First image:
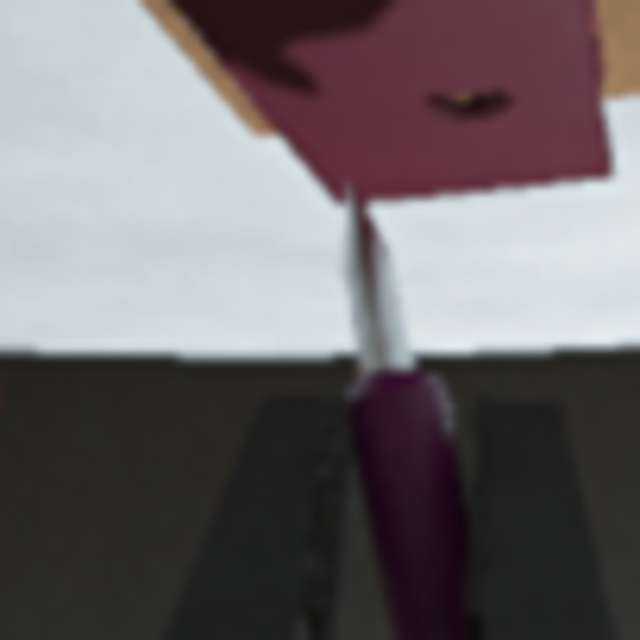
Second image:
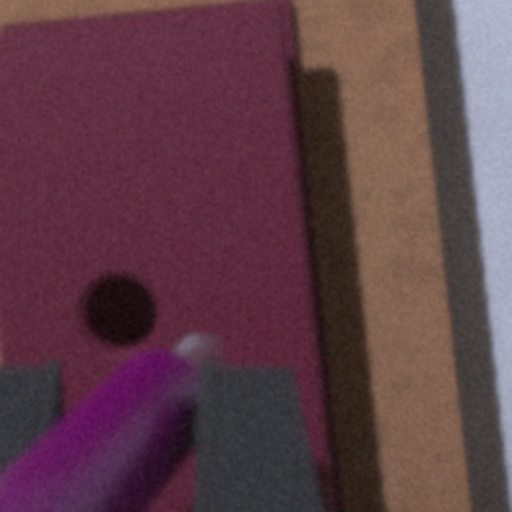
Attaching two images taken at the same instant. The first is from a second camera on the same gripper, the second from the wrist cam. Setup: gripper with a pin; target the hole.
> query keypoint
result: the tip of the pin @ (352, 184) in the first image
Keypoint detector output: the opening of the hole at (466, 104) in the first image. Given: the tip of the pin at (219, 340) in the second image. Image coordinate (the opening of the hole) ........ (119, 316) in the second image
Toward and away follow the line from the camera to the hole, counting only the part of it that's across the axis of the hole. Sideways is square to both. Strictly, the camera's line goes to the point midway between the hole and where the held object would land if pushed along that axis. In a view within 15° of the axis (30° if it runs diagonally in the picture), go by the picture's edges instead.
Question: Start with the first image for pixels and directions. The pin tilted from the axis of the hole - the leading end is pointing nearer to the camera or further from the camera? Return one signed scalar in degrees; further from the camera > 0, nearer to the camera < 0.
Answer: -1

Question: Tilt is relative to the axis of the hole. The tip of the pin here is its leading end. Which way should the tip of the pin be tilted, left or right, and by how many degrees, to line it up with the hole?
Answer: Right, 8 degrees

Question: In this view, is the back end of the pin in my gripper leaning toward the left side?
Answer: No

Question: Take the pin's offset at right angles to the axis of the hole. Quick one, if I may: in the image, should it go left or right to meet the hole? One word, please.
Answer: right

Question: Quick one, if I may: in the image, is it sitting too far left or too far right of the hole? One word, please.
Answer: left

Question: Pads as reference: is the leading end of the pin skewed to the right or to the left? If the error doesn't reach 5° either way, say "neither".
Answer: Left
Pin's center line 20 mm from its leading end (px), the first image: (394, 402)
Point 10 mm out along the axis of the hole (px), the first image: (473, 209)
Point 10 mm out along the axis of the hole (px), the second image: (99, 347)
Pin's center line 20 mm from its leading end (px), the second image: (157, 407)
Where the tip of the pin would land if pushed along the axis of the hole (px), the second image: (227, 318)
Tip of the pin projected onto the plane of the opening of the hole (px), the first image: (349, 112)

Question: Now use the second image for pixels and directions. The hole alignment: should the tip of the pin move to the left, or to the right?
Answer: Left
